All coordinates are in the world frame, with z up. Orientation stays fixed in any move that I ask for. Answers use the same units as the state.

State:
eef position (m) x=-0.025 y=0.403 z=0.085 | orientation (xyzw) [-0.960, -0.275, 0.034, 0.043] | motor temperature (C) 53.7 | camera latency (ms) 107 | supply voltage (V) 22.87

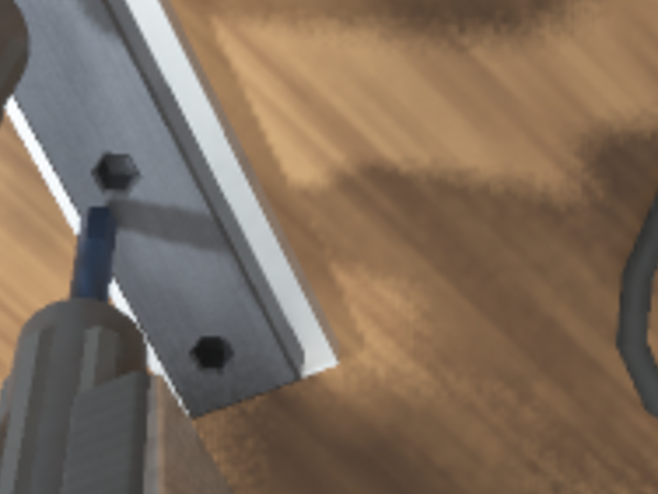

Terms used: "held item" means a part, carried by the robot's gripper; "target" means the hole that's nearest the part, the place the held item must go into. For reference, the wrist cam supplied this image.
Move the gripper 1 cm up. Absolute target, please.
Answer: x=-0.025 y=0.403 z=0.095
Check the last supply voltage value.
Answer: 22.87 V
